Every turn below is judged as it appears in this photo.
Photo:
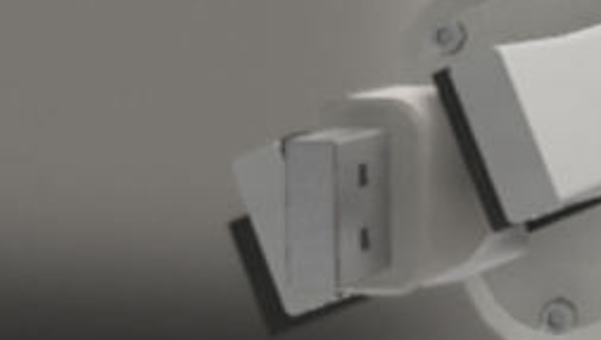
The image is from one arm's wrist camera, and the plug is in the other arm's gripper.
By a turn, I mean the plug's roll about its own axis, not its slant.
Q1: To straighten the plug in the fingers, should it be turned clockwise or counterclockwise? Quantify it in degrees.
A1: counterclockwise, 22°
